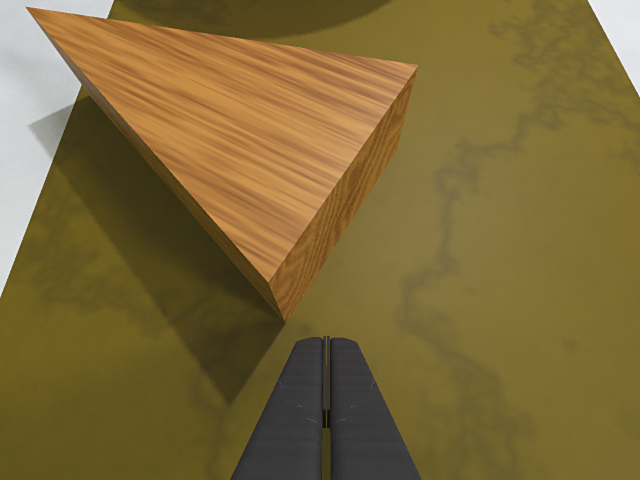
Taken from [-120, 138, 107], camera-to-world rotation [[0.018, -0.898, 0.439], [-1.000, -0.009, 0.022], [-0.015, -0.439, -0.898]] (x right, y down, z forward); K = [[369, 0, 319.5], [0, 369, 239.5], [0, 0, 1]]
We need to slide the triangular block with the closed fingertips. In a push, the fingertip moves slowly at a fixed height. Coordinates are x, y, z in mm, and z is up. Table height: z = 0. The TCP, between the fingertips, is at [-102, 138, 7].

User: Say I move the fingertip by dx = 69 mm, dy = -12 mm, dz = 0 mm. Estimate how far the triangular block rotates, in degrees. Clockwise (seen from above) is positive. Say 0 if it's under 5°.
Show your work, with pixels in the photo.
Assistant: The push goes from [326, 344] to [362, 139].
In the photo, it goes mostly up.
The center of mass is at [238, 142]. Projected to the push's height, it's at [244, 163].
The push's line passes right of the center of mass.
Pushing up, right of the center of mass, turns it counterclockwise.
Answer: -12
